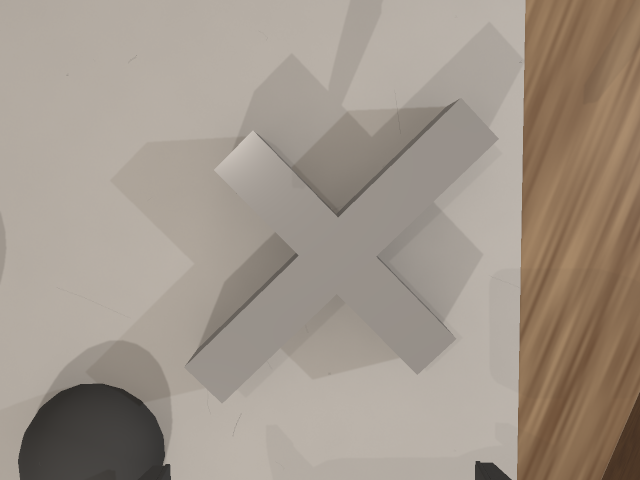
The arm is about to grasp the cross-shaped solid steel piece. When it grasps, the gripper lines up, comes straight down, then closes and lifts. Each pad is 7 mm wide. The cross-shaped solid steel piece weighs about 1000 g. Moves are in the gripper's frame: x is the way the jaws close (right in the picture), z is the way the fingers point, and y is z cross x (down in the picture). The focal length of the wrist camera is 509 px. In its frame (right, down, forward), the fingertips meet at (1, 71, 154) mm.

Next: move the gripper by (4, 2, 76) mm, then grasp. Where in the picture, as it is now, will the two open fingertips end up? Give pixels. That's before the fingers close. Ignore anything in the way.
(229, 381) and (433, 379)

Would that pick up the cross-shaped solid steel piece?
No

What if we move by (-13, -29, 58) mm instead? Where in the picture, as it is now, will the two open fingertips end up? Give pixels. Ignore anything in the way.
(177, 326) and (401, 324)

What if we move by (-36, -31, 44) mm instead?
(106, 332) and (346, 330)

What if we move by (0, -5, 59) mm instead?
(211, 382) and (432, 380)
